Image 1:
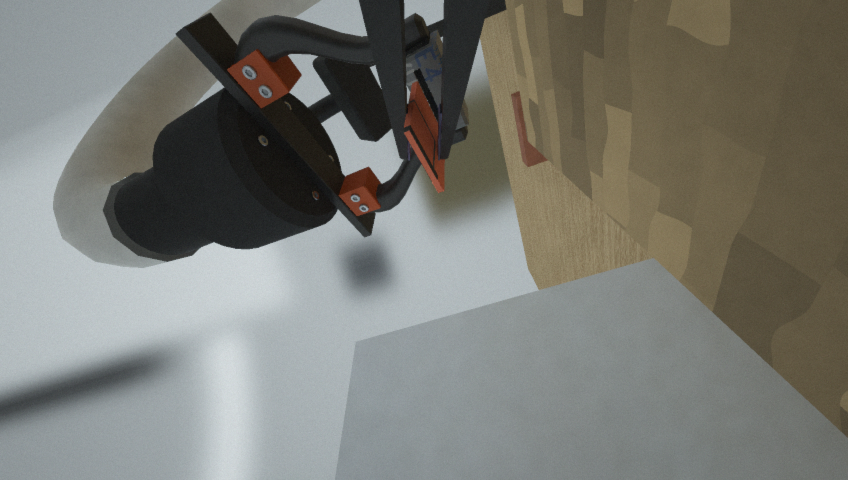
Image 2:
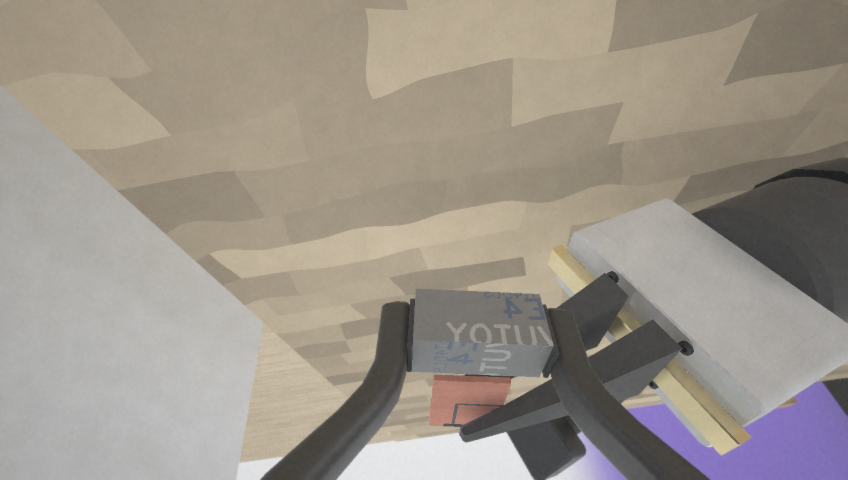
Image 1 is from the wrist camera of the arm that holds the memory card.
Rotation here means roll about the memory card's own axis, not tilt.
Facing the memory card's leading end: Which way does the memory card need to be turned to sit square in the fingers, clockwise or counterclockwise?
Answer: Counterclockwise
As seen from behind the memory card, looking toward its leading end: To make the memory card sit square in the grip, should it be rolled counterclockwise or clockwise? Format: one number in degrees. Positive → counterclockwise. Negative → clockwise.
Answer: -26.1
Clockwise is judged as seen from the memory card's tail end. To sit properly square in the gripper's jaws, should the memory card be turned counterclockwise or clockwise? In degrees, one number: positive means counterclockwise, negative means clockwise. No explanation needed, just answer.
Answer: -26.1
